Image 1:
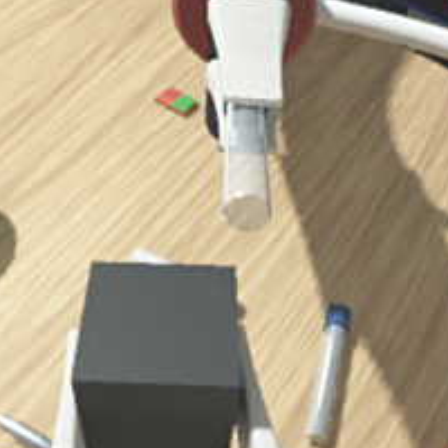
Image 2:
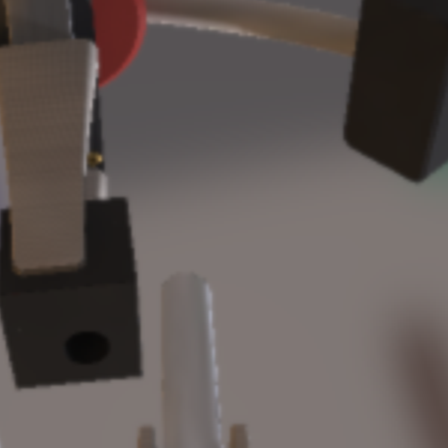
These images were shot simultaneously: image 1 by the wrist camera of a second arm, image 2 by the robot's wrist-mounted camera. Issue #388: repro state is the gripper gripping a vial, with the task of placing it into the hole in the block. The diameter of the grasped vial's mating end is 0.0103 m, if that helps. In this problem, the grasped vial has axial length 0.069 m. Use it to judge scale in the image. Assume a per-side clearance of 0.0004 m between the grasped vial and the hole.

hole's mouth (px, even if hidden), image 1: (148, 303)
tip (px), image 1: (247, 213)
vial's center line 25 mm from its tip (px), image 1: (246, 159)
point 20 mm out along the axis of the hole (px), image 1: (153, 246)
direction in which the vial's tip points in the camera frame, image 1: [-0.11, 0.71, -0.70]
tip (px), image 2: (185, 289)
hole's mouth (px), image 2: (86, 348)
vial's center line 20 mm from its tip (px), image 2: (188, 354)
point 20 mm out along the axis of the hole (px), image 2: (91, 413)
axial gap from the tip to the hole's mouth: 6.1 mm
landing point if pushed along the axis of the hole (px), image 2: (181, 271)
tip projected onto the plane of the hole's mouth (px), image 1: (248, 231)
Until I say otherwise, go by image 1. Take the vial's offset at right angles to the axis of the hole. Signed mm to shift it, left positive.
21.4 mm
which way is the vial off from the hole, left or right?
right
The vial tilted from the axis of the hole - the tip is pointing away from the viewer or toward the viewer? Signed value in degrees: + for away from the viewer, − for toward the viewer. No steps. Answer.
-6
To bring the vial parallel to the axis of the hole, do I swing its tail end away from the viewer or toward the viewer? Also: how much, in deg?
6° toward
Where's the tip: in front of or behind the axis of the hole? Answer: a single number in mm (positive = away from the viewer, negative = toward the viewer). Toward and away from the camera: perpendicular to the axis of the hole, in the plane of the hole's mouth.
-21.8
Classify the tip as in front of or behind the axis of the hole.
in front
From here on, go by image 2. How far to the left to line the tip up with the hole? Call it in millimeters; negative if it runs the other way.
23.1
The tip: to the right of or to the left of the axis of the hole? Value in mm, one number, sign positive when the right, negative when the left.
23.1
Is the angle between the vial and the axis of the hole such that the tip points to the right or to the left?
right
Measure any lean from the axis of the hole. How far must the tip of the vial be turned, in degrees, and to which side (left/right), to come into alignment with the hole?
5 degrees, left
